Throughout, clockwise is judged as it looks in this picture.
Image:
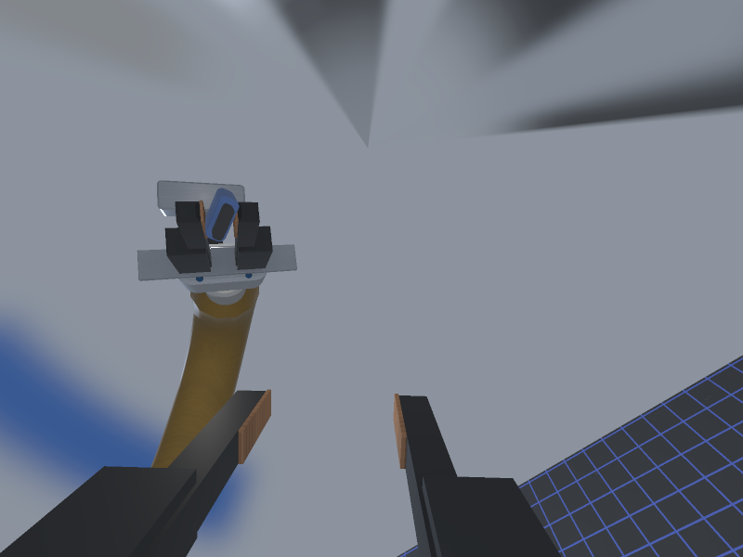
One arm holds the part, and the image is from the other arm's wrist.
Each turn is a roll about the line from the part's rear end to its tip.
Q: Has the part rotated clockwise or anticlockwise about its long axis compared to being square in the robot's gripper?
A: Clockwise

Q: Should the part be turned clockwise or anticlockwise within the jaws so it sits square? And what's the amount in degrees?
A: Anticlockwise, 25°
